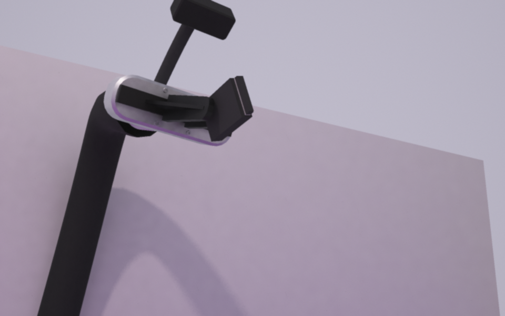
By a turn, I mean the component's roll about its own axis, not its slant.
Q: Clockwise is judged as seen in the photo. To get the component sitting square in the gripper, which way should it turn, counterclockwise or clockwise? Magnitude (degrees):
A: 20° clockwise
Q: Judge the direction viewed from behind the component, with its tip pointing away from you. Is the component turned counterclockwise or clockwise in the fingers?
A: Clockwise
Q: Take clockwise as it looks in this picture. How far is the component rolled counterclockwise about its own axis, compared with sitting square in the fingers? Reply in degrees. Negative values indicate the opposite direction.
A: +20
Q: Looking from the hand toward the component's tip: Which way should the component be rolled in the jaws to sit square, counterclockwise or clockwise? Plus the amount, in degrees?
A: 20° counterclockwise
